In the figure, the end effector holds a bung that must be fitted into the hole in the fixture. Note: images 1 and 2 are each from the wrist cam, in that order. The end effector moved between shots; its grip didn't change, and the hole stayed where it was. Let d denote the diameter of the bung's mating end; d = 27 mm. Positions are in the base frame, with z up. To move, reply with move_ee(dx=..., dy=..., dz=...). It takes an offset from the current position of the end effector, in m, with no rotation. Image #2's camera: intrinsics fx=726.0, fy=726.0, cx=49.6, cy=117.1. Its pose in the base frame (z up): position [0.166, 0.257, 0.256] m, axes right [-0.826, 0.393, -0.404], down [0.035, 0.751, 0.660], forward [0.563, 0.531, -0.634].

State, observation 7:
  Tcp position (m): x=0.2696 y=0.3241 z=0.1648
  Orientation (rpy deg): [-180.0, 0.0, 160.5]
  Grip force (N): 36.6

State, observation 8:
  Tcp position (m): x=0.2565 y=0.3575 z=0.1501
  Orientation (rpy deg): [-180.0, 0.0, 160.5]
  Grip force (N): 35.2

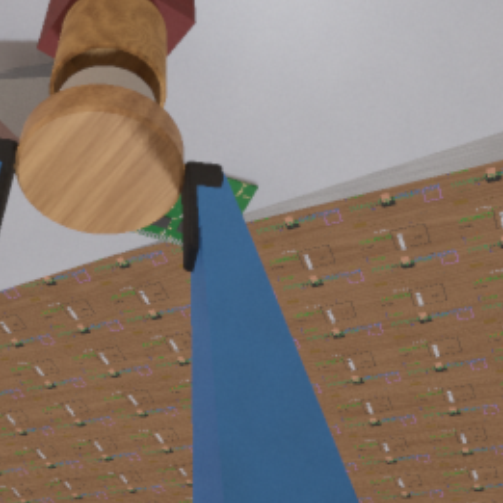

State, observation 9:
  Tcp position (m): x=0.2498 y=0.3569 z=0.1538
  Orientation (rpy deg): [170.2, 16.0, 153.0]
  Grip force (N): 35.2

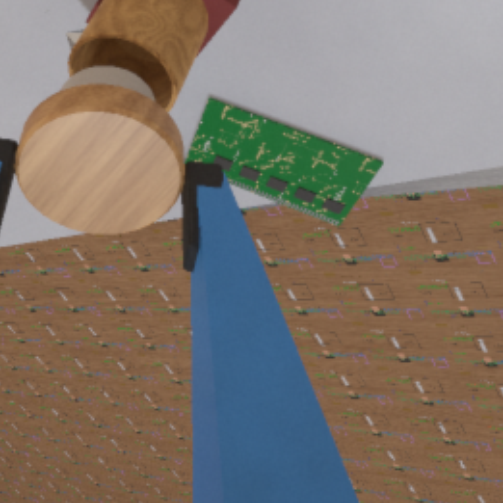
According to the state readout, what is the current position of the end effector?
x=0.2498 y=0.3569 z=0.1538
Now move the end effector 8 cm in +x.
move_ee(dx=0.0800, dy=0.0000, dz=0.0000)
